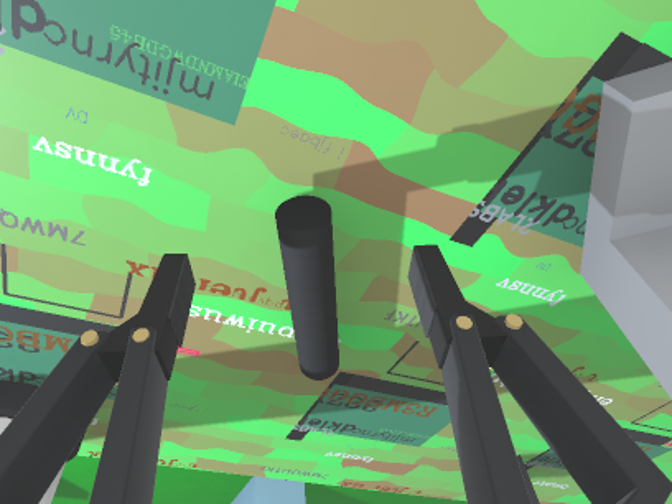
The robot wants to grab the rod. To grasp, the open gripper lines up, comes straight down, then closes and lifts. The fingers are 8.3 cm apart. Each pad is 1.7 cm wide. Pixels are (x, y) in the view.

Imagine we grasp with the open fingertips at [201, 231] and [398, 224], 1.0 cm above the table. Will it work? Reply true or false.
true
